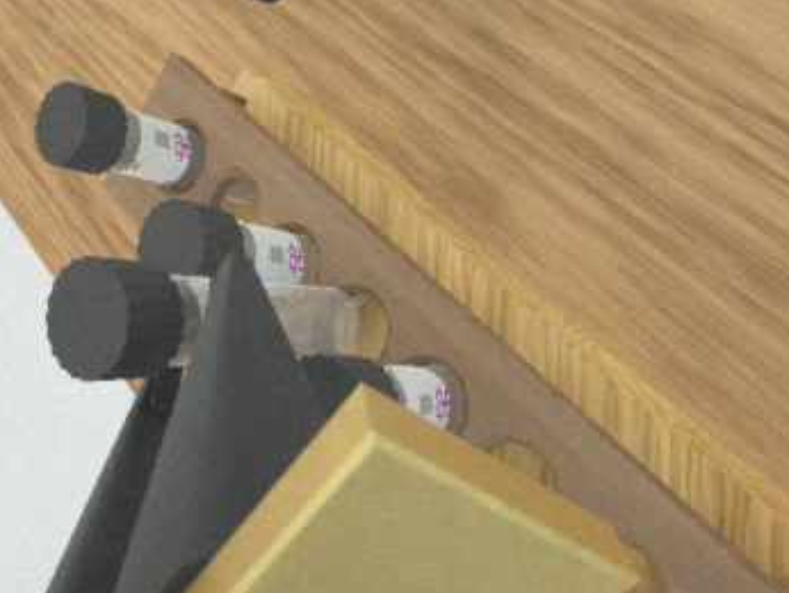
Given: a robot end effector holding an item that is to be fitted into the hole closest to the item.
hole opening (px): (349,330)
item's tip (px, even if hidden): (330,323)
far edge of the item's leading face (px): (303,321)
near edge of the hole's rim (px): (383,333)
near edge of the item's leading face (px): (357,325)
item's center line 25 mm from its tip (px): (262,322)
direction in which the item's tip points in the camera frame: [0.62, -0.01, 0.79]
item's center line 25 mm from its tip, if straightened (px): (260,317)
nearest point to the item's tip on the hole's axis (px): (336,329)
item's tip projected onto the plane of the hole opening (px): (343,324)

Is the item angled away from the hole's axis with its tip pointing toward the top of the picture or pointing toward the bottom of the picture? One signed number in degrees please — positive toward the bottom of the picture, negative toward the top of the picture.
-2

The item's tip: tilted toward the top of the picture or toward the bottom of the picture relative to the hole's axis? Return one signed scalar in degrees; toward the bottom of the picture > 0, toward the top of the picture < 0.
-2

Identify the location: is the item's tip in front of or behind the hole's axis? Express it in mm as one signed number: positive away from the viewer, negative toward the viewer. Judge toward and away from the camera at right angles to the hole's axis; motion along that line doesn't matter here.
2

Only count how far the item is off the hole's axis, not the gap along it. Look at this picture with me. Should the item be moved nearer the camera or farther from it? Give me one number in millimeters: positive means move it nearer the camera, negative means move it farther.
+2 mm

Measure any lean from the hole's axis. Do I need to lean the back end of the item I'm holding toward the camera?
No.
